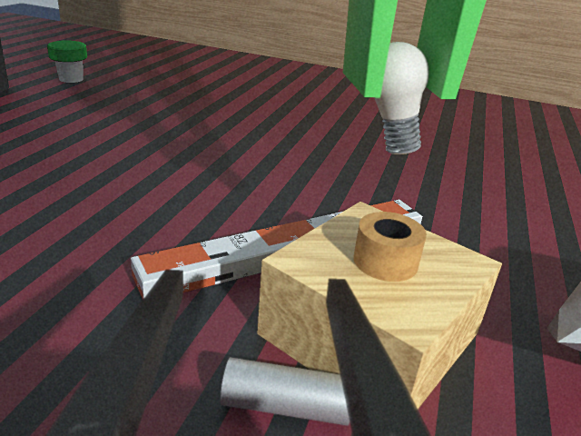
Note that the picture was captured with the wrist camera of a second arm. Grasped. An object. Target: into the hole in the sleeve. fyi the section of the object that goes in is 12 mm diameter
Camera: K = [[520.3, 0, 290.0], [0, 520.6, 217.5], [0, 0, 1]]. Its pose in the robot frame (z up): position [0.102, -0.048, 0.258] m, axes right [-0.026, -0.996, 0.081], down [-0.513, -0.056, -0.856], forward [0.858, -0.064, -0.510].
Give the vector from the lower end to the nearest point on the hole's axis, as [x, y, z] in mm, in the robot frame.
[-4.0, -1.0, 0.0]
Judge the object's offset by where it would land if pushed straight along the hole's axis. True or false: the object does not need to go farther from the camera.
True
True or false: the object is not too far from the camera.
False
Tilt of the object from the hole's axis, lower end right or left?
right
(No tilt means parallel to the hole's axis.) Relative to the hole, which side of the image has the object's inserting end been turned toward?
Right
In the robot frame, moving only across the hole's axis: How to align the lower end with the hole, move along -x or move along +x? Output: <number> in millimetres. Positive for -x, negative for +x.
4.0
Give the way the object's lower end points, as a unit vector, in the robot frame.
[-0.08, -0.26, -0.96]
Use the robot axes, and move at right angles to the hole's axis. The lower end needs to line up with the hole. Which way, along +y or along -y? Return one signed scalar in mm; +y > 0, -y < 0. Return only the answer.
-1.0
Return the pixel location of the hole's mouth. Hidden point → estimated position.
x=392, y=228
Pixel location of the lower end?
x=403, y=148
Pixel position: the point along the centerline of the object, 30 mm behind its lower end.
x=395, y=57
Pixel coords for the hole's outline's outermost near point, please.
x=390, y=238
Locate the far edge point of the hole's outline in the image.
x=394, y=219
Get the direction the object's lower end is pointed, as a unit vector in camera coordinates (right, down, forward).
[0.18, 0.88, 0.44]
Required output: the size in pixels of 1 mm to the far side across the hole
1.4
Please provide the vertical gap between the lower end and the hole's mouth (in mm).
29.3 mm
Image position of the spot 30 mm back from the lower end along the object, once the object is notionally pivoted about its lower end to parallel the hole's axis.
x=422, y=57
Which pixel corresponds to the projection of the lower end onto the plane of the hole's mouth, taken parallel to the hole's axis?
x=387, y=222
